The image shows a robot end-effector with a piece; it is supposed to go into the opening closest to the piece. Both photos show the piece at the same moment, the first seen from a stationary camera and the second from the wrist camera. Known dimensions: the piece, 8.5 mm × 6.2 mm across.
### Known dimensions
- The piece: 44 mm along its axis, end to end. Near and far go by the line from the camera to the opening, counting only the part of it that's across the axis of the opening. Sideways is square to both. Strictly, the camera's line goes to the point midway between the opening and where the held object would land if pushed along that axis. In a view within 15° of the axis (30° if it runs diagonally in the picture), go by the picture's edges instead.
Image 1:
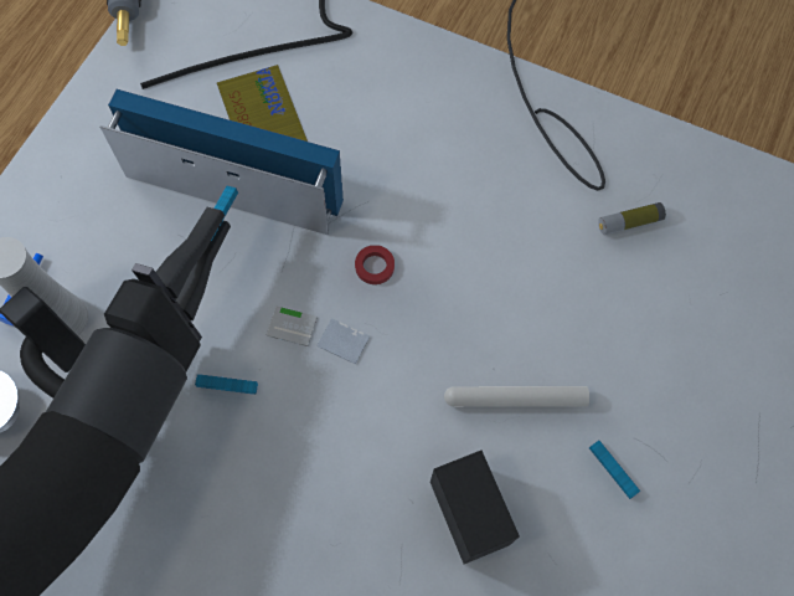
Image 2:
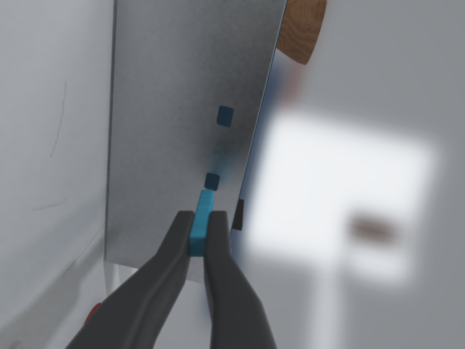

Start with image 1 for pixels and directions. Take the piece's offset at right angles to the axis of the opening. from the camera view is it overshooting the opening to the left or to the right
to the right
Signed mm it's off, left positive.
-3 mm
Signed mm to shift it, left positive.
3 mm
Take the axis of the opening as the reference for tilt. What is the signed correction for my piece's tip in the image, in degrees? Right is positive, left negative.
-5°
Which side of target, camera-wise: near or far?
Near.
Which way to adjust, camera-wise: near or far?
Far.
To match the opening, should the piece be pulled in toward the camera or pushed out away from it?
Pushed out
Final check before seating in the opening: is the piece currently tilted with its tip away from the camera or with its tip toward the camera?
It is tilted with its tip 3° away from the camera.
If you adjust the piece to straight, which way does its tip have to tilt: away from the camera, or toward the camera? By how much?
Toward the camera, 3 degrees
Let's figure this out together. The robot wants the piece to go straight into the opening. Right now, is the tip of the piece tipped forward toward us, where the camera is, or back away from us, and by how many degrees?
Back away from us, 3 degrees.
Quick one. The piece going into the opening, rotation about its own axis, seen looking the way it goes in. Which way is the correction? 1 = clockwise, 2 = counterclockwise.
1
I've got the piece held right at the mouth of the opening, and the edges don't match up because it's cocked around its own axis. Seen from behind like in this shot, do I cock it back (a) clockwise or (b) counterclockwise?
a
